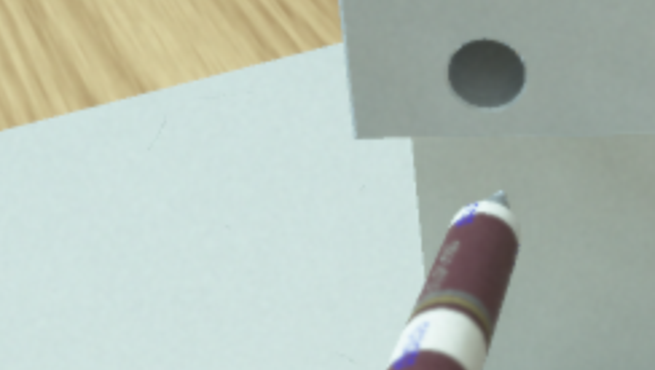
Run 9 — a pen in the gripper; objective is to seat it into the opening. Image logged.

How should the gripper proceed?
Swing the pen's back end 3° right and 15° away from the camera, pivoting on its leading end. Move the pen 6 mm left and 4 mm toward the camera. Then push it straight in.
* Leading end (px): [501, 193]
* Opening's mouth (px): [486, 75]
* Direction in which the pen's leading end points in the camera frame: [-0.06, -0.19, 0.98]
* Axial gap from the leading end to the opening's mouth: 31 mm
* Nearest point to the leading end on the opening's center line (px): [465, 166]
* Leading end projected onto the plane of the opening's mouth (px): [518, 100]
